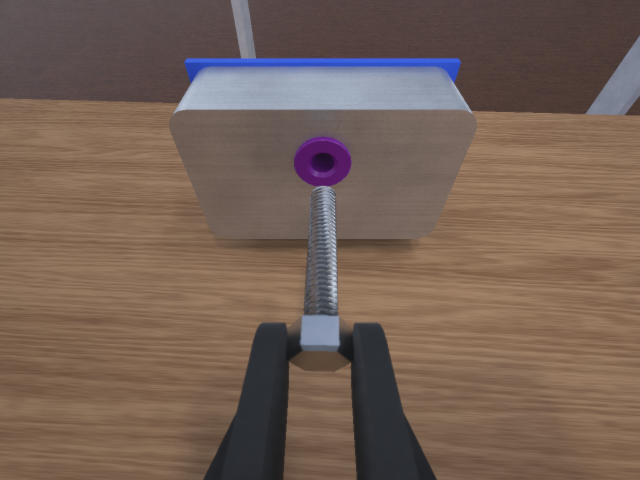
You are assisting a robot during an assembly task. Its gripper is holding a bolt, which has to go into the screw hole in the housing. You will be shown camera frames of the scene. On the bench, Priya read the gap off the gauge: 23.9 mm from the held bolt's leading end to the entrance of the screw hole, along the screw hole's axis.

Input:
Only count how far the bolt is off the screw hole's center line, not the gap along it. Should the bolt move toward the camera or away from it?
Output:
away
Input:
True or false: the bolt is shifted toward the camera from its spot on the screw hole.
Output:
True
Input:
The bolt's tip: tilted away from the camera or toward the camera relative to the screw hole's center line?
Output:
Away
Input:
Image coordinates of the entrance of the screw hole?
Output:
(322, 165)
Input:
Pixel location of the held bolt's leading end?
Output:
(323, 195)
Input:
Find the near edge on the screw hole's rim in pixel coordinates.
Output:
(322, 155)
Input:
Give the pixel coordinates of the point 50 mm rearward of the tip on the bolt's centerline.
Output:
(319, 358)
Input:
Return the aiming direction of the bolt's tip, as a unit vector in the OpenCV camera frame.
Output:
[0.02, -0.75, 0.66]
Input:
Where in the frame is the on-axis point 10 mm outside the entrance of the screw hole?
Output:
(322, 182)
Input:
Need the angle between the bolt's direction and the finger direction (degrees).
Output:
7°
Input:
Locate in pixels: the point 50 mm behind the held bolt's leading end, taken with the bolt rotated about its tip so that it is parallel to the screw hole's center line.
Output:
(325, 361)
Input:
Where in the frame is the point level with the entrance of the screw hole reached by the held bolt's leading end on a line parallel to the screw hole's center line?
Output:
(323, 150)
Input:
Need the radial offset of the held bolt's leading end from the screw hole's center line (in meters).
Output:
0.0066 m
